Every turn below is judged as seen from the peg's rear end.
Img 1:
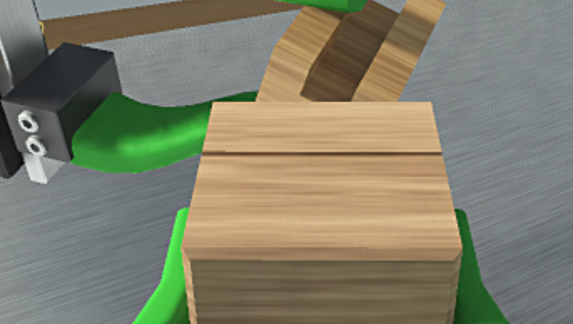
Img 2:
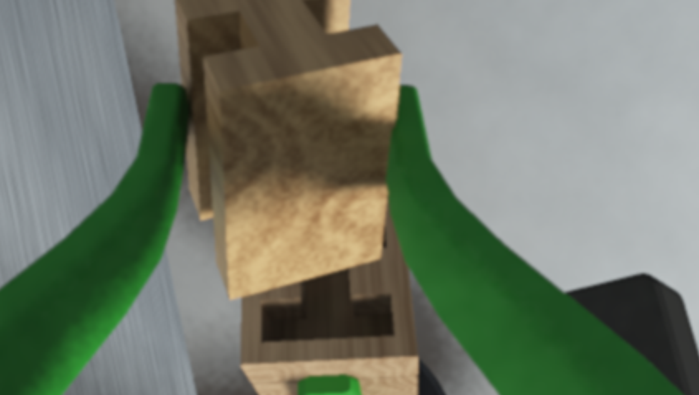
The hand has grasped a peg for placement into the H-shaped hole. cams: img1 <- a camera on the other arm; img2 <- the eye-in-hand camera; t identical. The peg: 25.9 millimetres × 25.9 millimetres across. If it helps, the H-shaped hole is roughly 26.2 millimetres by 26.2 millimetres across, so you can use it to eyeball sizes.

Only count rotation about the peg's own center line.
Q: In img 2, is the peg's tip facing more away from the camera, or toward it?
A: Away
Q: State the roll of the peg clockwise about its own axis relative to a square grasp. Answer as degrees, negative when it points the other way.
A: -19.7
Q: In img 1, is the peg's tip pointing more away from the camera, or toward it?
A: Toward
